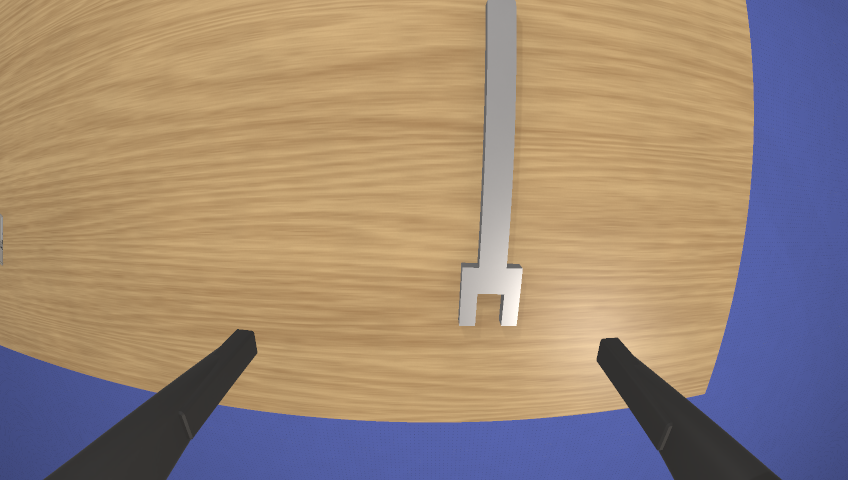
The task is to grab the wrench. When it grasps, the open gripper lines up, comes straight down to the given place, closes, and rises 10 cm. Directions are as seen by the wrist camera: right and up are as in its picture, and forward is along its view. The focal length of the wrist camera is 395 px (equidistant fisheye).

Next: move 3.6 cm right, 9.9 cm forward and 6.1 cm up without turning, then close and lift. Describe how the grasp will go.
It's held firmly, and lifts cleanly.
